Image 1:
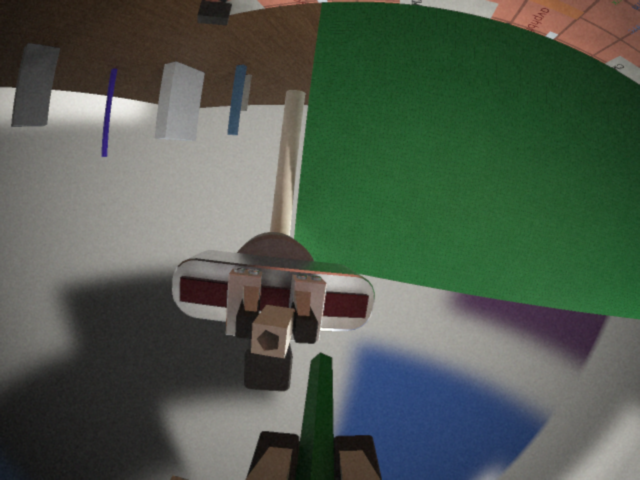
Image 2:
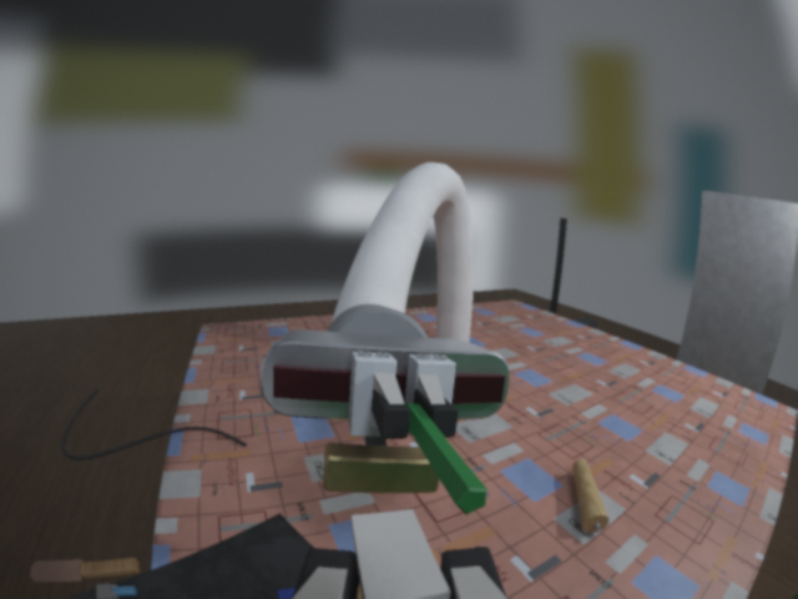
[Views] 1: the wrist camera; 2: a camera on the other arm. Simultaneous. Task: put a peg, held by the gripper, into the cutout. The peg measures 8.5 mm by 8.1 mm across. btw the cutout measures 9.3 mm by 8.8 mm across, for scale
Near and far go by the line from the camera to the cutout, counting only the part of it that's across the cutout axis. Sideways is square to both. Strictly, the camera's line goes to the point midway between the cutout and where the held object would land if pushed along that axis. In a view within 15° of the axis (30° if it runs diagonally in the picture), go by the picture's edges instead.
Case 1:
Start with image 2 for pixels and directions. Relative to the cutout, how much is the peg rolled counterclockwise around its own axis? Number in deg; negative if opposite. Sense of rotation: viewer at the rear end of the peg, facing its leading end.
-1

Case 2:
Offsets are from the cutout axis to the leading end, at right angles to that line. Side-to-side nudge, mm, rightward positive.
-22 mm

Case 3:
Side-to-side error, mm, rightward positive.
22 mm

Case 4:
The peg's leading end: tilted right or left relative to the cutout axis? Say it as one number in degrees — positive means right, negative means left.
0

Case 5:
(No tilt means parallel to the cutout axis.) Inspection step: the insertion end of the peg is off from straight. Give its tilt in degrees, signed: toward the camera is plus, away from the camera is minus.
-2°

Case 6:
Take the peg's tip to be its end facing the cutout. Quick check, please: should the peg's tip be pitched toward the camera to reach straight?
Yes
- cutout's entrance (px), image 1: (268, 341)
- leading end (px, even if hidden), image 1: (322, 361)
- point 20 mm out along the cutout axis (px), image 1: (257, 364)
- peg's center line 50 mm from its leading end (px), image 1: (316, 456)
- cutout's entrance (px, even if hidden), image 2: (383, 534)
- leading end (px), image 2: (473, 502)
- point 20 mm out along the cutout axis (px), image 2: (371, 490)
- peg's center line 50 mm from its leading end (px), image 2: (418, 423)
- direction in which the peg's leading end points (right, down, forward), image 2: [0.21, 0.05, -0.98]
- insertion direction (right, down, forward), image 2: [0.20, 0.02, -0.98]
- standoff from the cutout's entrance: 0 mm
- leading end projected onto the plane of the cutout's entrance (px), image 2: (474, 502)
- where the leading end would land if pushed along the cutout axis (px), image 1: (322, 360)
